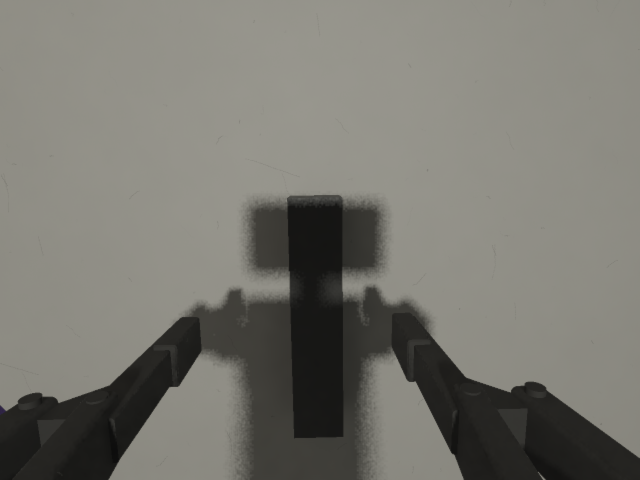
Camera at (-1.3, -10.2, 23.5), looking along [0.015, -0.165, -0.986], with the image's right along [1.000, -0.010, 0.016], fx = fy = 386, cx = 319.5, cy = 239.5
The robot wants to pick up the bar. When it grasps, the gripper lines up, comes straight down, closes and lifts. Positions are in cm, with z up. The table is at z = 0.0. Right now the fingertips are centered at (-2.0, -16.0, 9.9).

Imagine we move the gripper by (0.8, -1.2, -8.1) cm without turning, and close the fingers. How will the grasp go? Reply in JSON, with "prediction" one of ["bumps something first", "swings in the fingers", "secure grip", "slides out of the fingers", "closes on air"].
{"prediction": "secure grip"}

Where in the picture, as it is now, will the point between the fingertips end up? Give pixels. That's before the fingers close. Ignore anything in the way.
(316, 296)

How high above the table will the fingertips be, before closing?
1.8 cm
